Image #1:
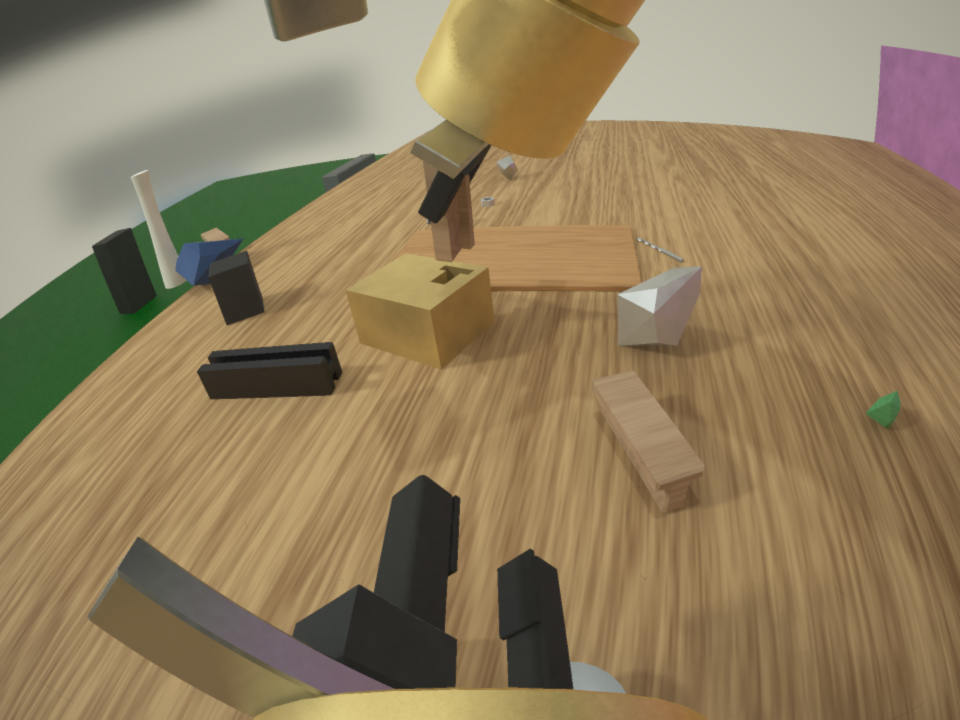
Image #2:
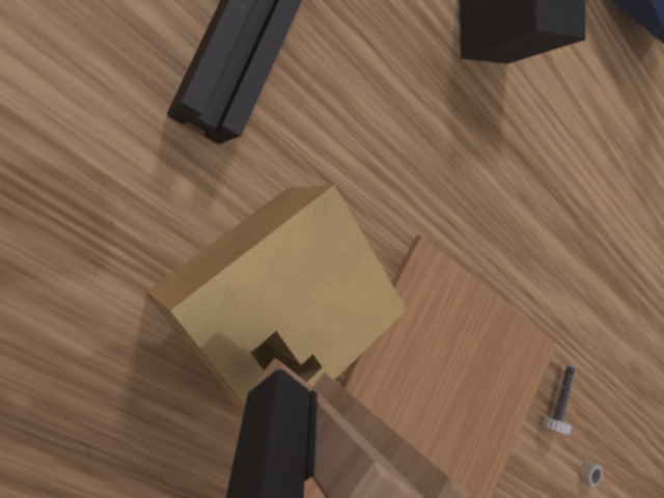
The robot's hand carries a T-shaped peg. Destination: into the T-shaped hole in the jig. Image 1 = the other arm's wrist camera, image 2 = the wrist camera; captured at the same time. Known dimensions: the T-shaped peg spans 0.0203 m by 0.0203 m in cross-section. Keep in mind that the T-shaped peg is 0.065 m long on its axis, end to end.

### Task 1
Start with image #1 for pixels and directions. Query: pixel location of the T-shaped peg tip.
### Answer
[451, 253]

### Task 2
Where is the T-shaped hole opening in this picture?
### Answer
[448, 275]

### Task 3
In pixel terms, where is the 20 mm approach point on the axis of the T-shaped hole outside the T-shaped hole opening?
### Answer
[443, 242]

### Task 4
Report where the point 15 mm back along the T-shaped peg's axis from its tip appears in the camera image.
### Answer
[448, 229]

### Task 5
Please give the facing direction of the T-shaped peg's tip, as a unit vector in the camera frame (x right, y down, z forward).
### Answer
[0.06, 0.74, 0.67]

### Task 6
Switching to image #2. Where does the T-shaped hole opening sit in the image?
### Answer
[281, 366]

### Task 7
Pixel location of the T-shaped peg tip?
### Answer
[289, 390]

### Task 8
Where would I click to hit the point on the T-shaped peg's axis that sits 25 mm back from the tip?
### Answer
[318, 424]

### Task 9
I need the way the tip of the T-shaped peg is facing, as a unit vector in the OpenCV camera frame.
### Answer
[-0.36, -0.07, 0.93]

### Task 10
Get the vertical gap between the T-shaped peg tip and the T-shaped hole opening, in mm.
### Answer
14 mm

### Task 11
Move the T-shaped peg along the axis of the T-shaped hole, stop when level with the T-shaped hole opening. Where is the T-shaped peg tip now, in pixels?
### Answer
[269, 375]

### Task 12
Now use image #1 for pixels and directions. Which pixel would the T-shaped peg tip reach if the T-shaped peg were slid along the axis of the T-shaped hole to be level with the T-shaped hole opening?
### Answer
[454, 276]

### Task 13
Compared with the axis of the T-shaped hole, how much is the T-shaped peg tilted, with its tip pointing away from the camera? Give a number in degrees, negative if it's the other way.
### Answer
8

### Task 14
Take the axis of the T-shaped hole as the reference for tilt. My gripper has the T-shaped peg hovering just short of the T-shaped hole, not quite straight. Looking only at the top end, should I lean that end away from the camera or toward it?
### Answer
Away from the camera.

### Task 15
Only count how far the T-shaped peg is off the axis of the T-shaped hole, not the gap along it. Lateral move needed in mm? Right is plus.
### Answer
-3 mm

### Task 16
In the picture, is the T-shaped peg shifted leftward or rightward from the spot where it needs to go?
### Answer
It's shifted rightward.

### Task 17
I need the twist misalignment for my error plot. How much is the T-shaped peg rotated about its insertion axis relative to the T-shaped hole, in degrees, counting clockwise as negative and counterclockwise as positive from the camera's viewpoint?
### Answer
14°

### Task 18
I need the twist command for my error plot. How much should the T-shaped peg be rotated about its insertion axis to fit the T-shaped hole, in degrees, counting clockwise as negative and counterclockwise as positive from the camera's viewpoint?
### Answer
-14°

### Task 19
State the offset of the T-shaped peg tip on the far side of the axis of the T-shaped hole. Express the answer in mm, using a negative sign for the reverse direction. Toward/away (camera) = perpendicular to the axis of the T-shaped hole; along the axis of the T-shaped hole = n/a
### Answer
-3

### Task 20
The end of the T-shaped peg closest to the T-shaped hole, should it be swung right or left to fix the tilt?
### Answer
It should be swung right.

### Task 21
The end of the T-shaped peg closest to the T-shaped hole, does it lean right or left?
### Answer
It leans left.
